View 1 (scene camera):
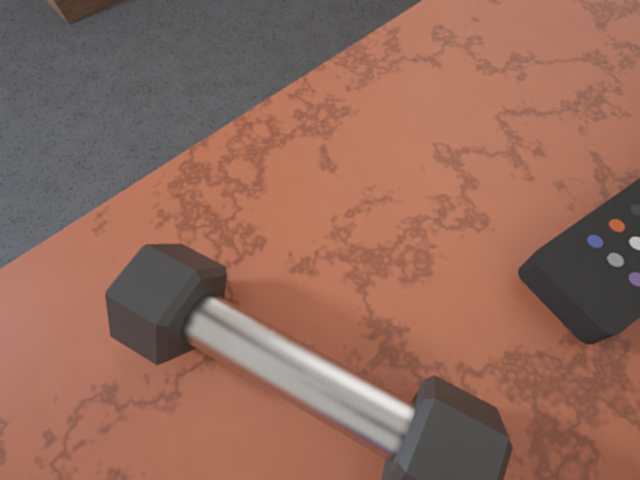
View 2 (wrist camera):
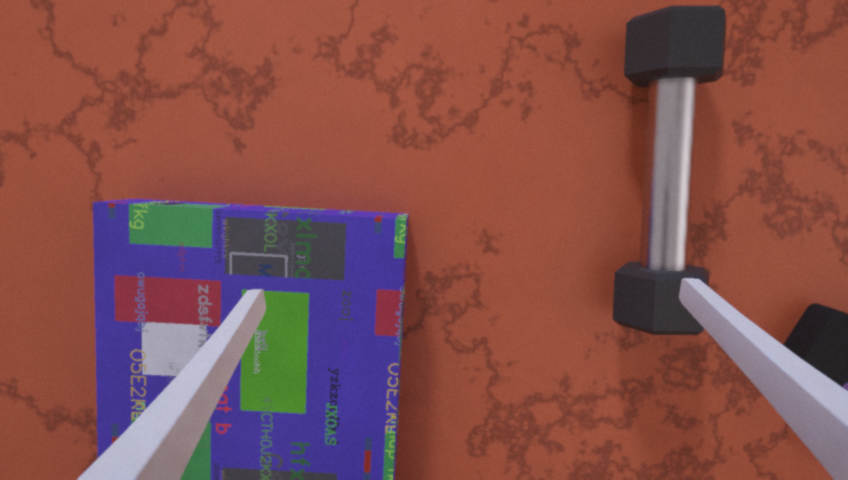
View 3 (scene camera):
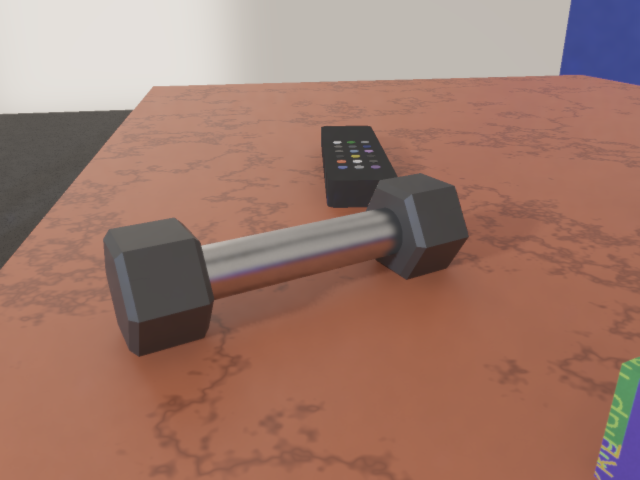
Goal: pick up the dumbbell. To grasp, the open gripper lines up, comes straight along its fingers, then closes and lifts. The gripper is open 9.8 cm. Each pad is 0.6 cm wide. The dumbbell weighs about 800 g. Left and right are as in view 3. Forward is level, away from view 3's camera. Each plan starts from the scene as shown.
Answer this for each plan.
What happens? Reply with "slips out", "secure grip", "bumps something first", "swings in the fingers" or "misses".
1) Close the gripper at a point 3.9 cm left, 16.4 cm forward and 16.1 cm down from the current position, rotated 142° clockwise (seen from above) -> misses
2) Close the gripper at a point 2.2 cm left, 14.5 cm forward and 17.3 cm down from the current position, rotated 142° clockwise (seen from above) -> slips out
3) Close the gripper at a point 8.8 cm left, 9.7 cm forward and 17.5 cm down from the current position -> secure grip
